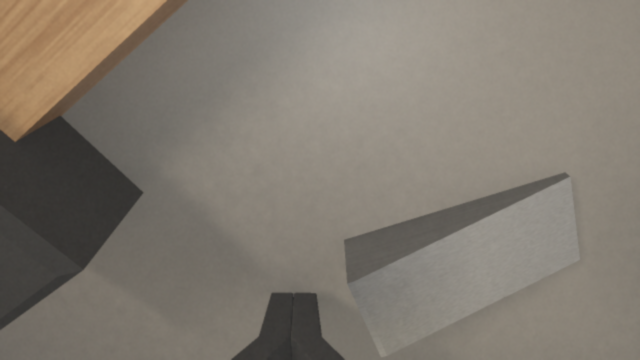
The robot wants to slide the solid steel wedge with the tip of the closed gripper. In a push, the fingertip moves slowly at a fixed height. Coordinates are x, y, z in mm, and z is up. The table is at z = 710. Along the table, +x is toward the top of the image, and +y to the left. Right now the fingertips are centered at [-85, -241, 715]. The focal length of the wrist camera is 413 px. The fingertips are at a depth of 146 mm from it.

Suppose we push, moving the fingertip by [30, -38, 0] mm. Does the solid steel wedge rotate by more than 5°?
Yes.
